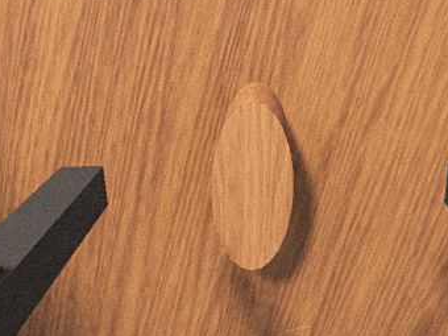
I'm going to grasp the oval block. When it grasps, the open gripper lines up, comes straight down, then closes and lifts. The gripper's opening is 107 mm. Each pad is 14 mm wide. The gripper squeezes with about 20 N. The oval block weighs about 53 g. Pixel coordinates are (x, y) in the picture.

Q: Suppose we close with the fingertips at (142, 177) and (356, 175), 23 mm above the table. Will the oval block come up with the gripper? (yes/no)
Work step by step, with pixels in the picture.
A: Way in: clear.
The fingers overlap it by 9 mm from their tips.
Width at the pads: 39 mm
Once gripped, the pads press on it head-on.
Weight: about 53 g
Center of mass: (254, 173), 3 mm horizontally from the middle of where it's gripped
The pads can hold that.
Answer: yes
